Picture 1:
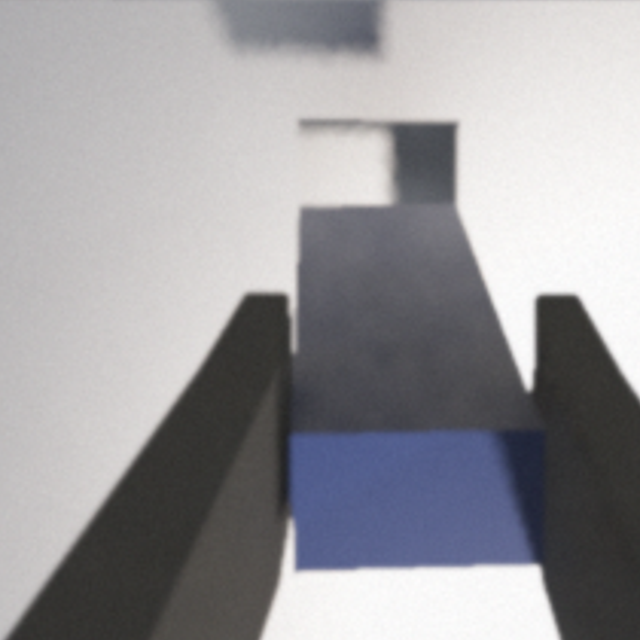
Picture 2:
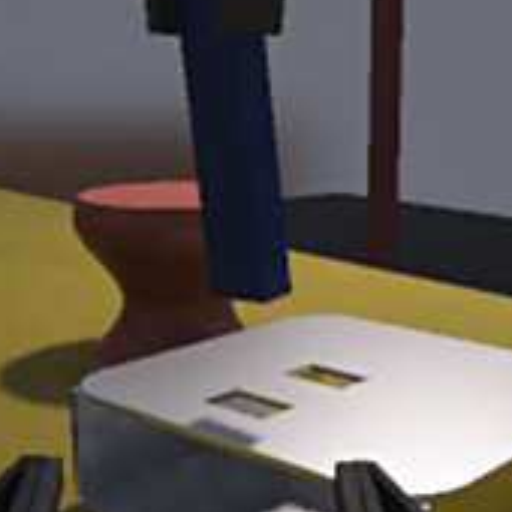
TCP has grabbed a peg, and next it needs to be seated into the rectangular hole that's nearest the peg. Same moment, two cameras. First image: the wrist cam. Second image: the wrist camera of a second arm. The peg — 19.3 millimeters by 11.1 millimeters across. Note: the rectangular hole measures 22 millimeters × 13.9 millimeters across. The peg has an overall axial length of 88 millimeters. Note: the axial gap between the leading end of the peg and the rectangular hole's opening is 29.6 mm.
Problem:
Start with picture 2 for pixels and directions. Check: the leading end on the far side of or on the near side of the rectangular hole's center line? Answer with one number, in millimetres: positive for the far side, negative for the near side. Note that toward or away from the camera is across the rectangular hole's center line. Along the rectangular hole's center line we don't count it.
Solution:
2
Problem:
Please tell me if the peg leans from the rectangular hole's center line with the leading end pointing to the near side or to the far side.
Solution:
far side
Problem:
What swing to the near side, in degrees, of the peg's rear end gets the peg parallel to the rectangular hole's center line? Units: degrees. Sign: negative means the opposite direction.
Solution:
-2
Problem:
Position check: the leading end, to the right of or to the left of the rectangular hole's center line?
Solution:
right
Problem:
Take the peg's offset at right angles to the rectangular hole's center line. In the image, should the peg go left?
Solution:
Yes
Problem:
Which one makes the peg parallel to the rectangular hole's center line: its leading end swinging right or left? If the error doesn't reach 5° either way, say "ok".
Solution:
left
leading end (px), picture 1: (378, 249)
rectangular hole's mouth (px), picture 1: (378, 168)
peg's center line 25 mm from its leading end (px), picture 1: (386, 299)
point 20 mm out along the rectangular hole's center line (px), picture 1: (374, 211)
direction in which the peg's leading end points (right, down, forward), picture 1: [-0.06, -0.20, 0.98]
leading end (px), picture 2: (251, 295)
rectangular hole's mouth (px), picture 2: (248, 403)
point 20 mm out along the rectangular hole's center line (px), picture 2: (248, 331)
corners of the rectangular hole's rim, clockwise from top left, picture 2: (201, 400), (236, 389), (296, 406), (261, 419)
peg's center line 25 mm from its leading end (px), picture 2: (240, 203)
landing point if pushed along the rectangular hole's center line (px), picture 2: (251, 401)
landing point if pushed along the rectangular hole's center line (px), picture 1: (383, 181)
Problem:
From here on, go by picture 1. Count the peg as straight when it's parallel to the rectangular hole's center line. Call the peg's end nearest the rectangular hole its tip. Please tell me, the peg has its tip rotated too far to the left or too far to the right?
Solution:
Too far to the left.
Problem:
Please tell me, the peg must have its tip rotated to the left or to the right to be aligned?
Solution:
To the right.
